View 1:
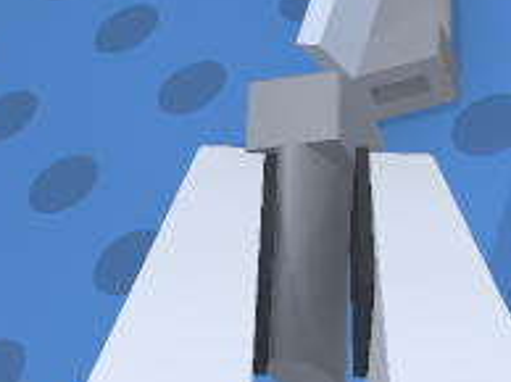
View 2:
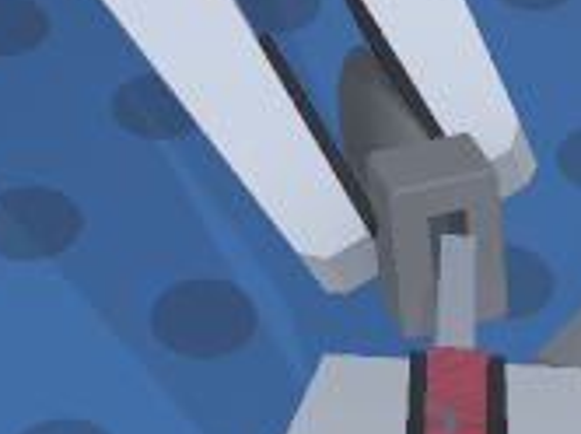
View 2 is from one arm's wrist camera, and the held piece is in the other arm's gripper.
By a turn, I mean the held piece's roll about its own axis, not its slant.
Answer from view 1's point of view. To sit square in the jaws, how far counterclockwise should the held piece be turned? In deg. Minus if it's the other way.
-21
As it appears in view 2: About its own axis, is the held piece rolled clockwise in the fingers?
yes
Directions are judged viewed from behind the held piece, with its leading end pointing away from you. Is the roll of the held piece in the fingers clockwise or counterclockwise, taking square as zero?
counterclockwise
